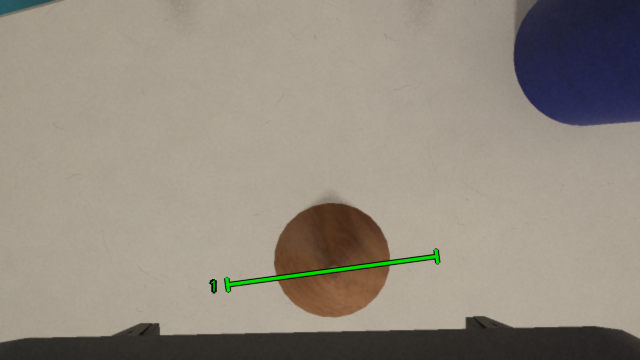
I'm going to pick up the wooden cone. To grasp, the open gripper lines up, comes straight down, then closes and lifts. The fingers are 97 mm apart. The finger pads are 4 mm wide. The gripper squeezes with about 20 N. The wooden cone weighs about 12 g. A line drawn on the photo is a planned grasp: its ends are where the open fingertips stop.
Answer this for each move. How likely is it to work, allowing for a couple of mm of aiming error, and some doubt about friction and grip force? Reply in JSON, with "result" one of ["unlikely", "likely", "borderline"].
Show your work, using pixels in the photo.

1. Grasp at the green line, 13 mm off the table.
Open fingertips: [227, 284] and [436, 256]
Way in: clear.
The fingers overlap it by 8 mm from their tips.
They meet a corner or a slope.
That's too steep for friction to hold.
Answer: {"result": "unlikely"}
